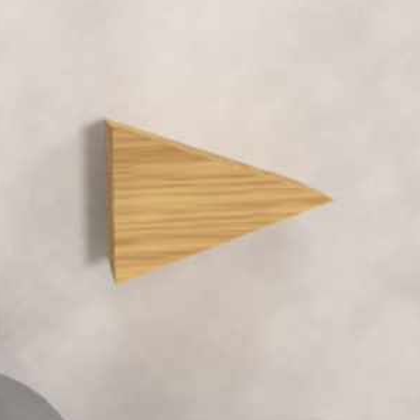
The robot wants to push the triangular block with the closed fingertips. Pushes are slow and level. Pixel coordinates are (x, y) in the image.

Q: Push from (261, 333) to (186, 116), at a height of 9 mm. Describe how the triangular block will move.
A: It slides, and turns counterclockwise by about 65° (seen from above).
